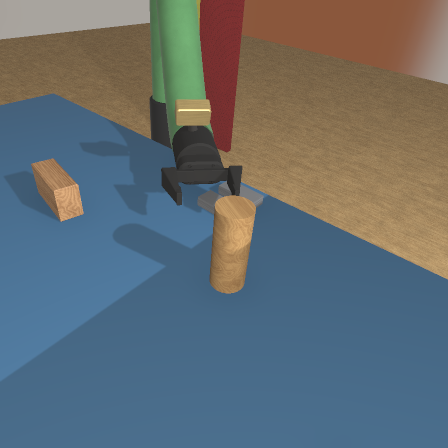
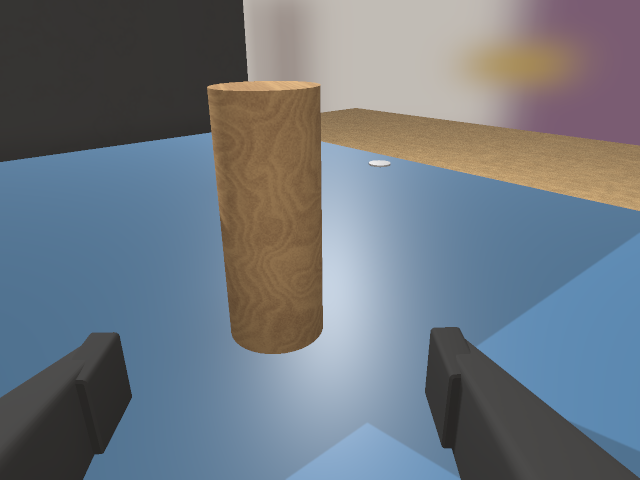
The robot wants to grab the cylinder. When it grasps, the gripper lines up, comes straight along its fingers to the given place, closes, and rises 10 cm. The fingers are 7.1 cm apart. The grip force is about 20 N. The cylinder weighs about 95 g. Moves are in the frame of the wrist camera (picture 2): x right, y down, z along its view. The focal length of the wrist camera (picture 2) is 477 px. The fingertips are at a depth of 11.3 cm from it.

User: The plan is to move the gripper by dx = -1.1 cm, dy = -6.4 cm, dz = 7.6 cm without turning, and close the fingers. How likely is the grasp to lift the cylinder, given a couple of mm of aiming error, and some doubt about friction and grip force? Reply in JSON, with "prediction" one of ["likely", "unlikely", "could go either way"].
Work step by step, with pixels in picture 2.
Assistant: Open fingertips: (177, 153) and (356, 151)
Their height above the table: 8.4 cm
Way in: clear.
The fingers overlap it by 1.7 cm from their tips.
Width at the pads: 4.1 cm
Once gripped, the pads press on it about 10° from head-on.
Weight: about 95 g
Center of mass: (271, 218)
The pads can hold that.
Answer: {"prediction": "likely"}

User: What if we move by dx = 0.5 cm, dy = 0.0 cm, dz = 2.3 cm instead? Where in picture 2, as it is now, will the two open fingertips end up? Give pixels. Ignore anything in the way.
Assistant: (176, 344) and (425, 340)

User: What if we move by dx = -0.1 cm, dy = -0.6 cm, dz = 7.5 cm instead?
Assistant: (202, 299) and (382, 296)

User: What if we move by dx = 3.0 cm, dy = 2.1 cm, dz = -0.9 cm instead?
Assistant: (249, 472) and (576, 466)

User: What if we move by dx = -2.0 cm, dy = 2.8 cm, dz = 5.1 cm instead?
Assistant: (127, 408) and (334, 405)
